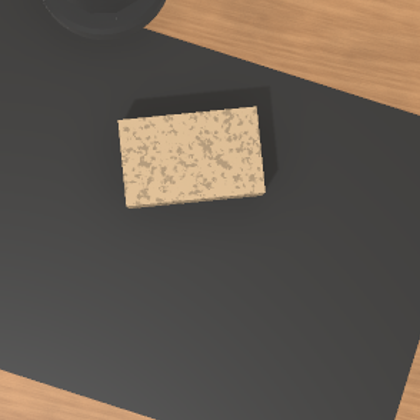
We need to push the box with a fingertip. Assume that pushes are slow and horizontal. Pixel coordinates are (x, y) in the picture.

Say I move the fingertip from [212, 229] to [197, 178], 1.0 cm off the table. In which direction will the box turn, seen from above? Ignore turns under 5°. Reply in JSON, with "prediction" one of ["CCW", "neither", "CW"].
{"prediction": "neither"}
